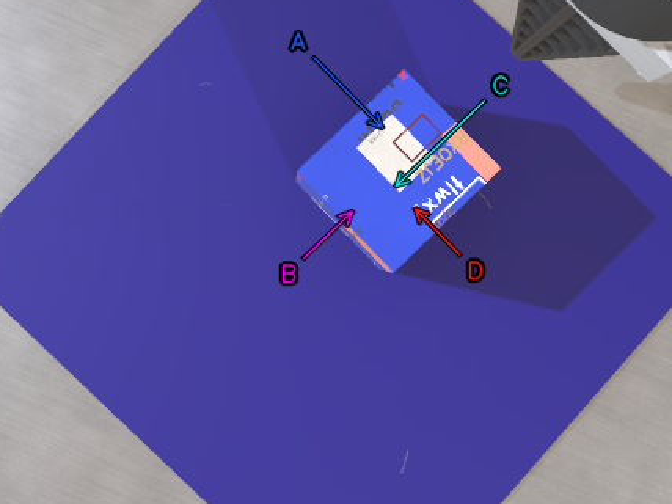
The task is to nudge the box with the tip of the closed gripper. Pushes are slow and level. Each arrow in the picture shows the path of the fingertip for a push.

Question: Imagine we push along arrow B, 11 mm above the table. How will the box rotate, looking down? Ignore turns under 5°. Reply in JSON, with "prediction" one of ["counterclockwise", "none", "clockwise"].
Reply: {"prediction": "none"}
